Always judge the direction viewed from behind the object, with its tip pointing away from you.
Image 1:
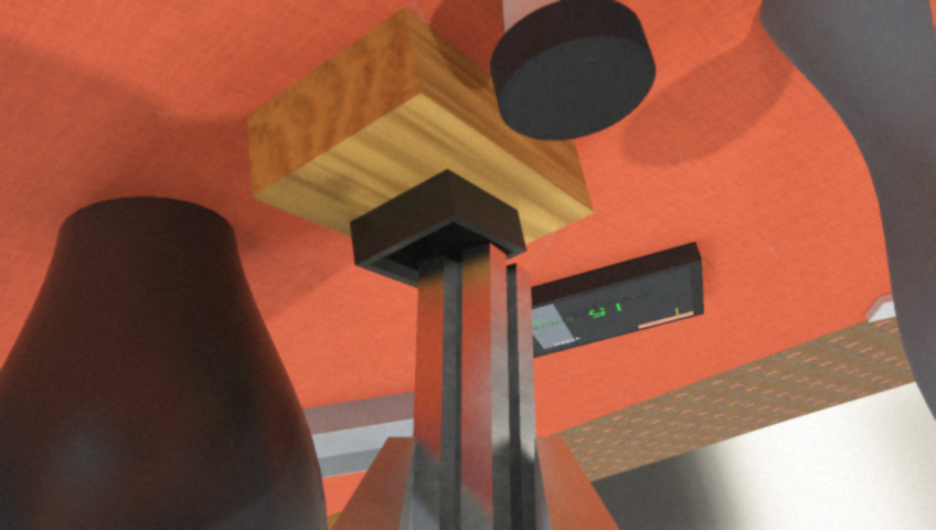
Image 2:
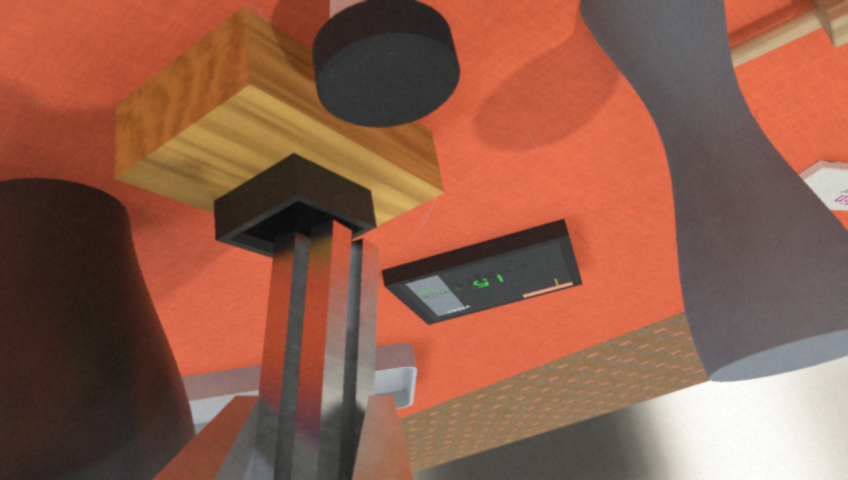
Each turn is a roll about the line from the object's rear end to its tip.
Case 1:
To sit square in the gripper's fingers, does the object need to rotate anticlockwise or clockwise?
clockwise
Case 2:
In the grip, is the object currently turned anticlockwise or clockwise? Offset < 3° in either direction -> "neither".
anticlockwise
